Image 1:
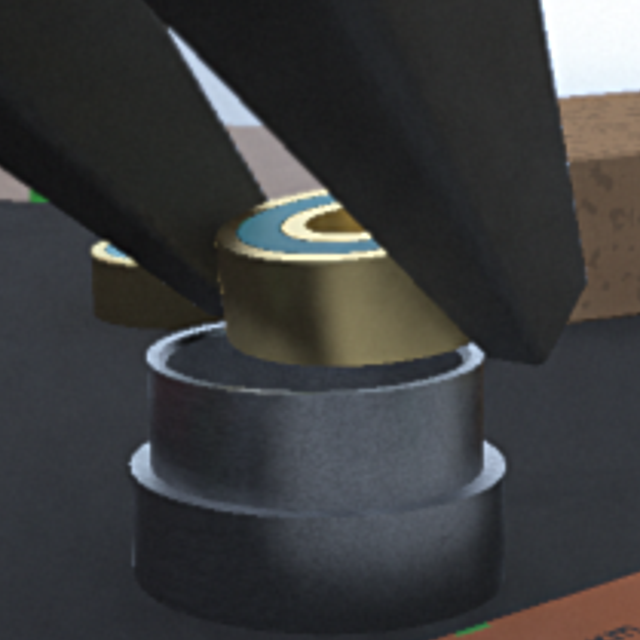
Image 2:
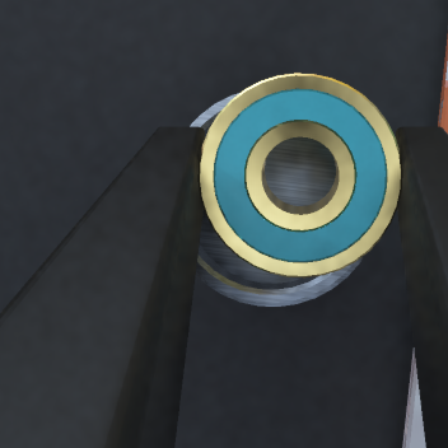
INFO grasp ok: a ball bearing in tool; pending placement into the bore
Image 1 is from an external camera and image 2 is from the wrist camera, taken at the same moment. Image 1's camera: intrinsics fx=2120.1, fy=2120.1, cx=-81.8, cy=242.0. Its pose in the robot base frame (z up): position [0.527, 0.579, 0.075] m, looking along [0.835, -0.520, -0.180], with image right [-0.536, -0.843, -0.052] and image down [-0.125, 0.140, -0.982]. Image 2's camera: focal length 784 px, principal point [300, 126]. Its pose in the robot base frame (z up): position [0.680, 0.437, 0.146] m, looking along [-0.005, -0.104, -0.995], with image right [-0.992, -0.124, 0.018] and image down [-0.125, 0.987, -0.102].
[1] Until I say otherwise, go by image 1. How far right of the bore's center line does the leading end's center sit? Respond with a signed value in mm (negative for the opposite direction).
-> 5.7
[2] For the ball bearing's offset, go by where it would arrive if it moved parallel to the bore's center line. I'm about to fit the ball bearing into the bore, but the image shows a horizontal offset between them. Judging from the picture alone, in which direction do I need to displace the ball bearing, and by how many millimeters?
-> Left, 5.7 mm.
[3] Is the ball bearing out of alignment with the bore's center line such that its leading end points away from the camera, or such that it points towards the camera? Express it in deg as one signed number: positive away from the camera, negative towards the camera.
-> 4.6
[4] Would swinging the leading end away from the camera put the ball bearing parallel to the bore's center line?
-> no
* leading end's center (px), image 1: [370, 318]
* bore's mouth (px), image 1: [312, 352]
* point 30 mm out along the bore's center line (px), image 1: [307, 56]
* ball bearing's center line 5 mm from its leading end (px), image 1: [364, 270]
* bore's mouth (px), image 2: [271, 194]
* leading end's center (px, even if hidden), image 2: [300, 170]
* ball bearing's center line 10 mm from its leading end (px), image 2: [300, 175]
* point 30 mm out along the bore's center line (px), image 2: [267, 190]
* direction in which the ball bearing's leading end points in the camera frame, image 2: [0.00, -0.02, 1.00]
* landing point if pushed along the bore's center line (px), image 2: [299, 171]
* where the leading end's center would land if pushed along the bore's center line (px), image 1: [370, 352]
